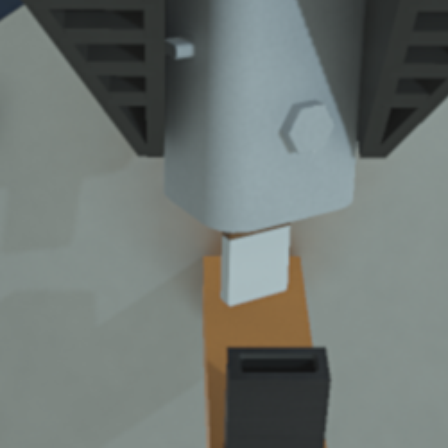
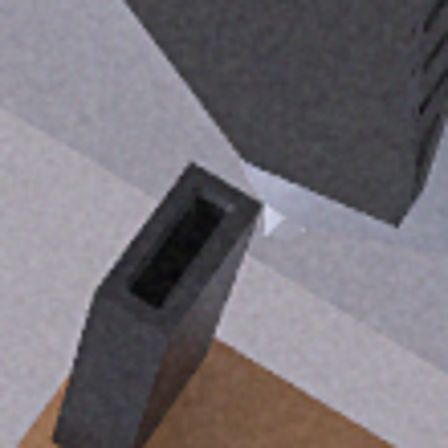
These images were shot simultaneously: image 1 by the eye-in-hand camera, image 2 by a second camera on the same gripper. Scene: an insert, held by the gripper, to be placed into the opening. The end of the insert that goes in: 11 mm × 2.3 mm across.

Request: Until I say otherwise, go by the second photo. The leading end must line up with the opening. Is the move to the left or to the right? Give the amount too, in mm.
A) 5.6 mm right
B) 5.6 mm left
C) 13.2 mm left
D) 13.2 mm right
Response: B
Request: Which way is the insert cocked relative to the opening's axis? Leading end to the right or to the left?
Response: Left
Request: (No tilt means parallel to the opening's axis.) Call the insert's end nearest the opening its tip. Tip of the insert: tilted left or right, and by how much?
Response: Left by 13°
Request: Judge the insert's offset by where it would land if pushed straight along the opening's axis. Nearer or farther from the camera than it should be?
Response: farther
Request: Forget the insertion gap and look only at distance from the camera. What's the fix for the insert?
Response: Move it toward the camera.
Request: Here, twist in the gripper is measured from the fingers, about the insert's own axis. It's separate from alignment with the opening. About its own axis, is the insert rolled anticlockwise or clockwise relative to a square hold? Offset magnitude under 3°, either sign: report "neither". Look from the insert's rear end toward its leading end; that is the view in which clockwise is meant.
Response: Anticlockwise
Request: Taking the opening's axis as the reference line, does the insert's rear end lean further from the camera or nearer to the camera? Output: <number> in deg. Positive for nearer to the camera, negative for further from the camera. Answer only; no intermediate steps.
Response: +4
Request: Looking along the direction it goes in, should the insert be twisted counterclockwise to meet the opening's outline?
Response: No.
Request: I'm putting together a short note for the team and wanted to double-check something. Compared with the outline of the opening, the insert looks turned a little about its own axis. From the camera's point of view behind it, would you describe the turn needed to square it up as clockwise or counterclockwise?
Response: Clockwise
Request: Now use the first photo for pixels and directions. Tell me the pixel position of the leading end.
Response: [254, 295]
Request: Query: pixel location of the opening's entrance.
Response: [278, 362]
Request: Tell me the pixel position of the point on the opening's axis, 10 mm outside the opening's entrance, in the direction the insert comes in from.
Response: [281, 316]
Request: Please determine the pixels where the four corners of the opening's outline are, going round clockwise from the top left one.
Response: [240, 356], [314, 356], [315, 369], [241, 369]
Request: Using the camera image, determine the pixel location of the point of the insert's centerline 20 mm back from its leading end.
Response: [258, 177]
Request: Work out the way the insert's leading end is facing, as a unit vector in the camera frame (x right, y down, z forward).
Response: [-0.01, 0.94, 0.35]
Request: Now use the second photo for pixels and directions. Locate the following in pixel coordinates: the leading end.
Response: [277, 179]
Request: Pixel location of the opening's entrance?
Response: [180, 246]
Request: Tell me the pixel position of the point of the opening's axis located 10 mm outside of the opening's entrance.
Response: [202, 180]
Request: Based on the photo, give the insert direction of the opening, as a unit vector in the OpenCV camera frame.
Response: [-0.19, 0.60, 0.78]
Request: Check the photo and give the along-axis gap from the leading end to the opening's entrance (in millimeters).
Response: 9.9 mm
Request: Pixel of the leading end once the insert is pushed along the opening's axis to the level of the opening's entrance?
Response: [253, 244]
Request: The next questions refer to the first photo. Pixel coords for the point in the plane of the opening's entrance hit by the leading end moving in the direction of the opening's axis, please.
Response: [251, 340]
